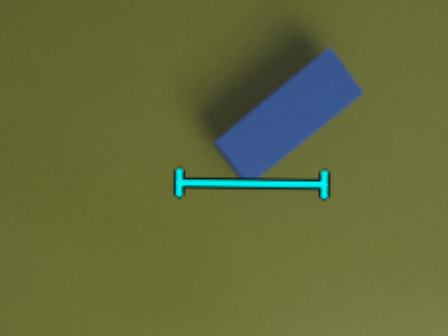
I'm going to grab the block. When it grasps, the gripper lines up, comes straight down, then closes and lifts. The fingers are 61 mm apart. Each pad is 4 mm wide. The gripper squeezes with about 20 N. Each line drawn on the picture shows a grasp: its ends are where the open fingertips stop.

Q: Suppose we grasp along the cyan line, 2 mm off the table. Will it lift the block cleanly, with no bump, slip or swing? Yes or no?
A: No
